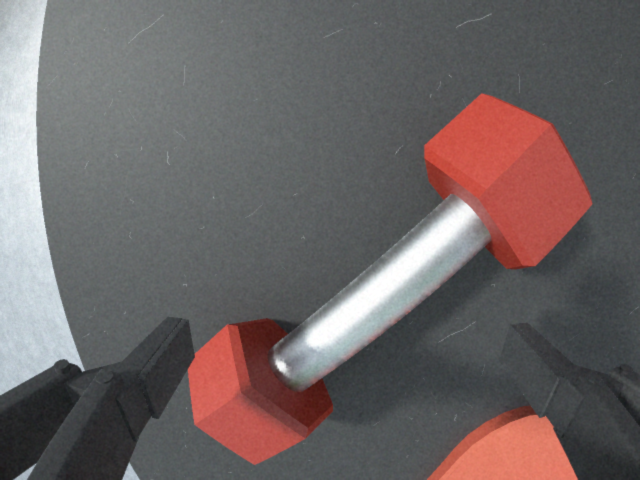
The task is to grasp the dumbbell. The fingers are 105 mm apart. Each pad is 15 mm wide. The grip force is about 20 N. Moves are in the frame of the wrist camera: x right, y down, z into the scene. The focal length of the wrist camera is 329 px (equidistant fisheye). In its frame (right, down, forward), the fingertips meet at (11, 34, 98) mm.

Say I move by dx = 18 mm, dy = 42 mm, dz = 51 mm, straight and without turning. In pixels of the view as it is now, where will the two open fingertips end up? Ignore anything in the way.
(272, 390) and (475, 386)

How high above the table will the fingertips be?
22 mm

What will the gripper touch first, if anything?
The dumbbell

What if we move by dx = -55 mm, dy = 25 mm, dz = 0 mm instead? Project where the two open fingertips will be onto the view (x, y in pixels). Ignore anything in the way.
(80, 383) and (345, 423)

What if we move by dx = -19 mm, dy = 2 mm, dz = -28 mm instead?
(96, 364) and (494, 387)
